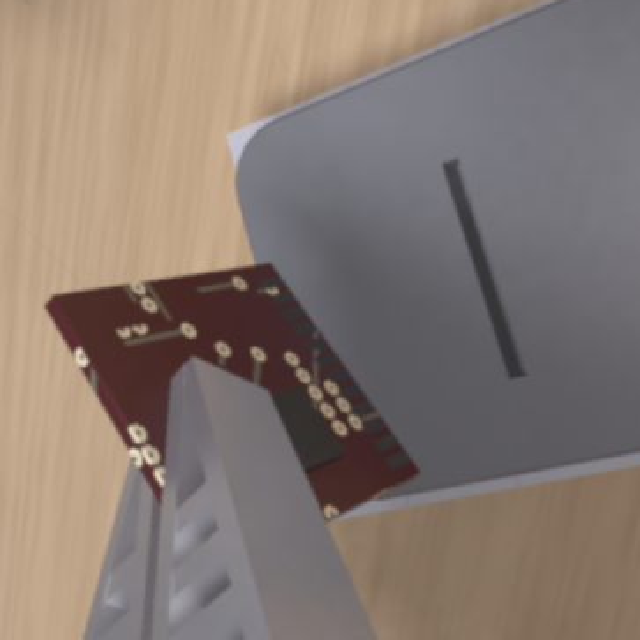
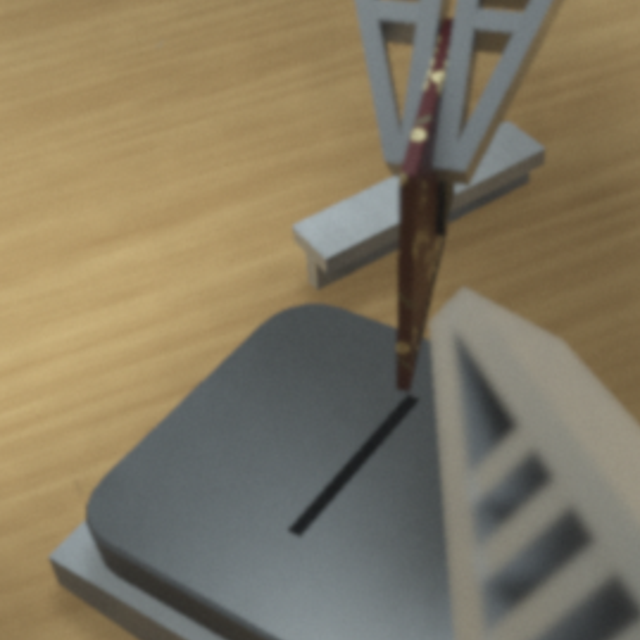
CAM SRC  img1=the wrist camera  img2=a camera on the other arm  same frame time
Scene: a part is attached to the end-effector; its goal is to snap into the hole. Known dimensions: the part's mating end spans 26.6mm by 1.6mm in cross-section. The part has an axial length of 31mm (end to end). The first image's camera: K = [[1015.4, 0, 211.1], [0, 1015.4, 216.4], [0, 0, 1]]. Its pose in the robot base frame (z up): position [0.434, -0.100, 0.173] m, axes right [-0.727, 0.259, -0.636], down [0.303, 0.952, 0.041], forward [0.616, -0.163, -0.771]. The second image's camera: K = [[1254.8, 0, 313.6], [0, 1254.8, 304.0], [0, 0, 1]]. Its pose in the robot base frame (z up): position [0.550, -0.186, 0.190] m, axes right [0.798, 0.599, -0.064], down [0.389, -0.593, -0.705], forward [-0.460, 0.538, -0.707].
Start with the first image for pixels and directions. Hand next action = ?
Tilt the part's rear end 10° nearer to the camera, pivoting on its leading end. Turn it 24° clockwise, as seen from its rear end. Move the part 7.3 mm toward the top of the picture and 9.4 mm nearer to the camera. Then guide it straight in.
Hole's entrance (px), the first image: (483, 267)
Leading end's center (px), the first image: (338, 366)
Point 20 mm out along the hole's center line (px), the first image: (425, 274)
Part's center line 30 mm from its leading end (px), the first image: (130, 428)
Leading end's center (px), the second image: (423, 306)
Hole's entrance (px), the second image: (356, 462)
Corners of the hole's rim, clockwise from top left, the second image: (407, 394), (420, 399), (300, 537), (286, 530)
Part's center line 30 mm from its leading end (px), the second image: (431, 97)
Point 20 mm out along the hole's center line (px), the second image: (330, 351)
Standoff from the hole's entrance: 25.6 mm
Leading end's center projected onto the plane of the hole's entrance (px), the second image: (447, 455)
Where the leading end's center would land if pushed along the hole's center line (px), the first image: (425, 341)
